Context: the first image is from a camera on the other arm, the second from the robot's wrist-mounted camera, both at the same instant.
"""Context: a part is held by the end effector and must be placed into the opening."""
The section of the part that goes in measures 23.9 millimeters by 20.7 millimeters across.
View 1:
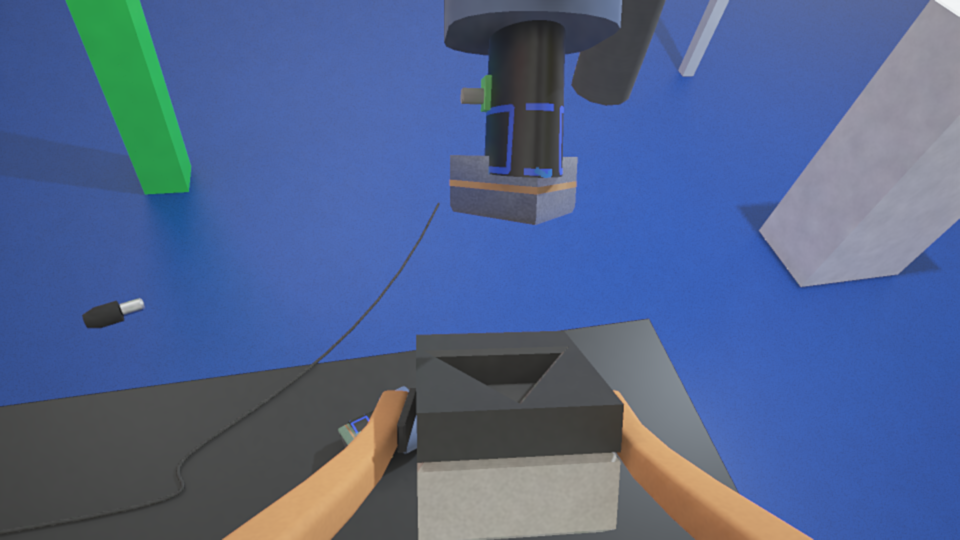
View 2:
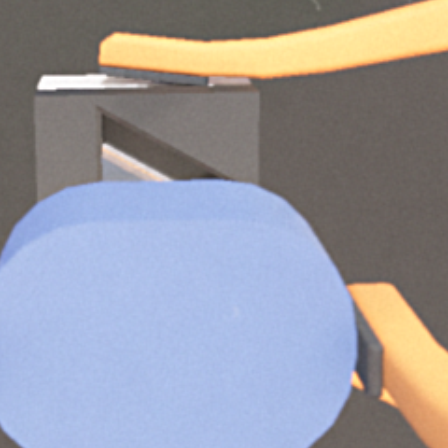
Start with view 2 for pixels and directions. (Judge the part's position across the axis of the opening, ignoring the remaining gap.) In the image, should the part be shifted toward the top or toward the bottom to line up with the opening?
Toward the bottom
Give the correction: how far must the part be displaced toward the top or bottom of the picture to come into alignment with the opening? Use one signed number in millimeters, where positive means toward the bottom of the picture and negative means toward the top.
+2.3 mm
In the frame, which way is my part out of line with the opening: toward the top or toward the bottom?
top
